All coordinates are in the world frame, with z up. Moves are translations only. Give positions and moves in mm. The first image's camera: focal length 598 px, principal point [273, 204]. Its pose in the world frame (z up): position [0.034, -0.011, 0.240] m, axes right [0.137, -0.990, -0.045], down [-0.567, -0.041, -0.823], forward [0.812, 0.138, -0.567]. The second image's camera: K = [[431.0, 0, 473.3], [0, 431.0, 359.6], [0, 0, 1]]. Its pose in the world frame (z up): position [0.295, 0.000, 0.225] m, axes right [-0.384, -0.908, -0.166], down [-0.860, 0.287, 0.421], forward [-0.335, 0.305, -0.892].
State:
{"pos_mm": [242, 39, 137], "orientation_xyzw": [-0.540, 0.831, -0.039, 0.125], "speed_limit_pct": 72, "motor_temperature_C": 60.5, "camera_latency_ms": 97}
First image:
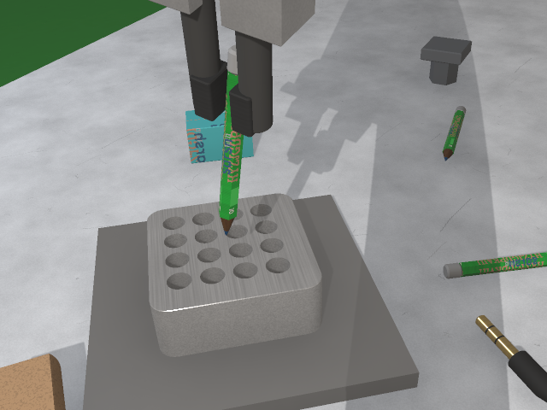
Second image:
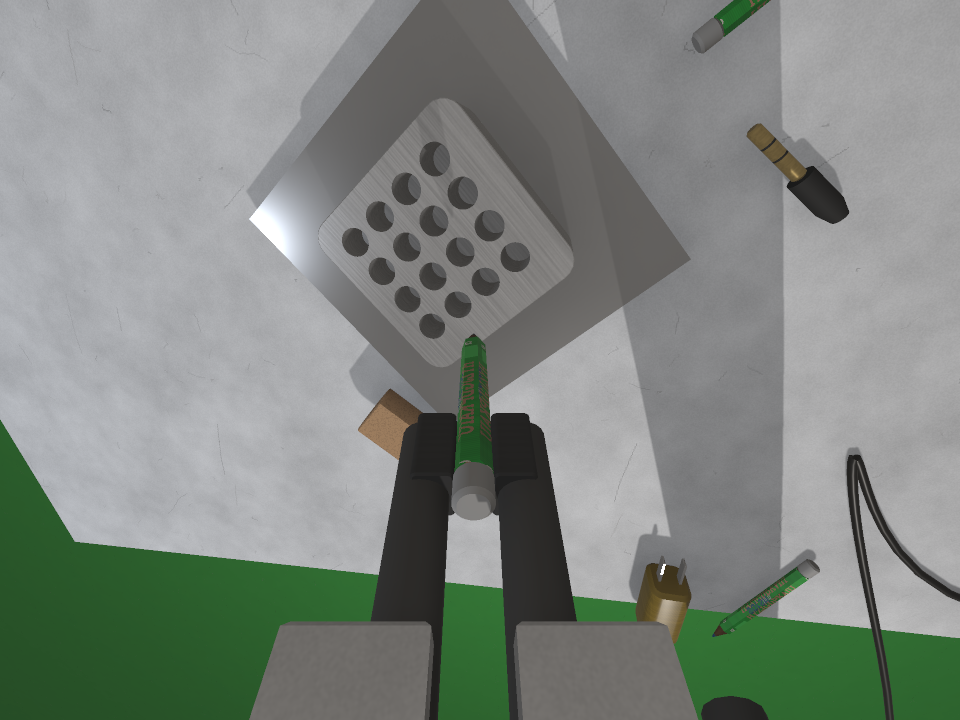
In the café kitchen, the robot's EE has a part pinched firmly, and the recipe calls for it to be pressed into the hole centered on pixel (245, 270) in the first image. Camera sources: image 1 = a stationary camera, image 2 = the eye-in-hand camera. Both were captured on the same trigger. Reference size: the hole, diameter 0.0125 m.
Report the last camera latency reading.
97 ms
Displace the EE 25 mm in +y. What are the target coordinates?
[242, 64, 137]
